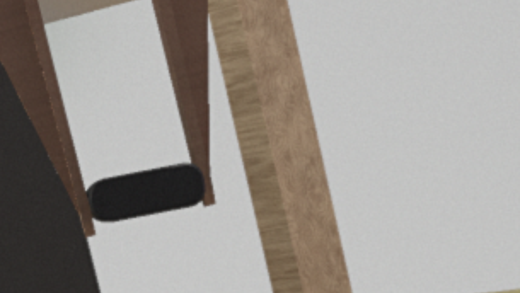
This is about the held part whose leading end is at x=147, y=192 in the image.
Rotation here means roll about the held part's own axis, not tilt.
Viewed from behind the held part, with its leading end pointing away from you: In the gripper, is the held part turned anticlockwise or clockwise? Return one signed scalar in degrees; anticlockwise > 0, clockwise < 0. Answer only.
4
